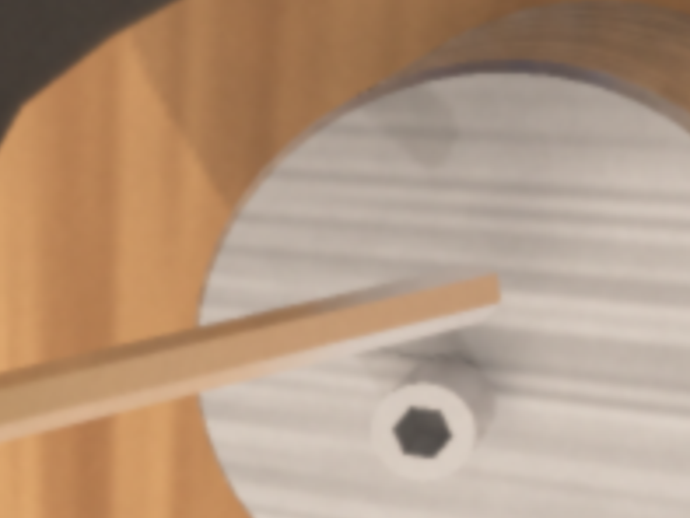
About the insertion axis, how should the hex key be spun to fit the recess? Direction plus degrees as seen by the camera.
CCW 8°
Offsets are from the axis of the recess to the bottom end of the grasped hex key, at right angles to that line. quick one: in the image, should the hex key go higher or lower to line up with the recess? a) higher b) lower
b
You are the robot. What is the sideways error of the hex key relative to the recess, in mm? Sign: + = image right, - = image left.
+1.6 mm
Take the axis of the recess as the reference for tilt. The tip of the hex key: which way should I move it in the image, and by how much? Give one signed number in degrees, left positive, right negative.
28°
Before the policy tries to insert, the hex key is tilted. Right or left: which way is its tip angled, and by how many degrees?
Right, 28 degrees
